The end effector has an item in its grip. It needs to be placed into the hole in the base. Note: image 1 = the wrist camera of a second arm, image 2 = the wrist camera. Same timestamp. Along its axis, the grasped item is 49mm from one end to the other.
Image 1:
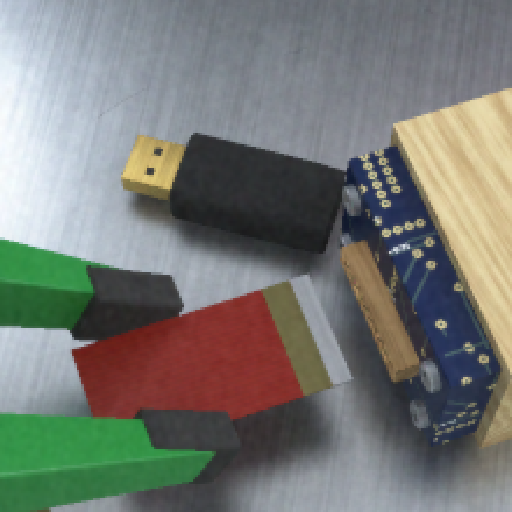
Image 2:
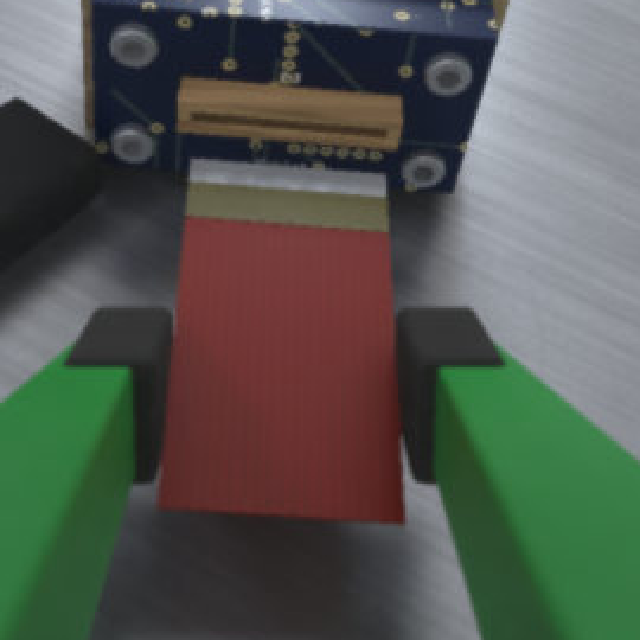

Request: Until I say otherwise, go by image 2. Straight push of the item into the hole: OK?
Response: Yes. It's lined up and straight, so push it straight in.

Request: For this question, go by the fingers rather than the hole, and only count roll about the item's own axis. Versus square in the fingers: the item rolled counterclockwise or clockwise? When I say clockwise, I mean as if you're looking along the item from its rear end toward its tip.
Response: Clockwise

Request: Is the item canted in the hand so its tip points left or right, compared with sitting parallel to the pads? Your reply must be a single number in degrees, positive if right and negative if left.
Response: 1

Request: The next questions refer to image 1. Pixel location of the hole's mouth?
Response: [367, 314]

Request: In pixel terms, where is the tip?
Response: [330, 326]

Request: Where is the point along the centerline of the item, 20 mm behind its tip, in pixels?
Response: [233, 357]

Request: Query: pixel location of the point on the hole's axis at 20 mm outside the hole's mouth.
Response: [271, 345]

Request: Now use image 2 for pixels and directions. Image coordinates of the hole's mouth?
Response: [289, 126]

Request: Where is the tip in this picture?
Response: [288, 168]

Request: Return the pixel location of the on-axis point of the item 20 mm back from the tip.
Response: [286, 288]

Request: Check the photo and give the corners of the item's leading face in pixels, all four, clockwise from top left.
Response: [194, 158], [382, 174], [381, 177], [194, 161]

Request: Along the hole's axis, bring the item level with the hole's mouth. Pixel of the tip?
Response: [289, 126]

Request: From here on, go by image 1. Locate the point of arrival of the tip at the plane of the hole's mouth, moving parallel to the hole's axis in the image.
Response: [367, 314]
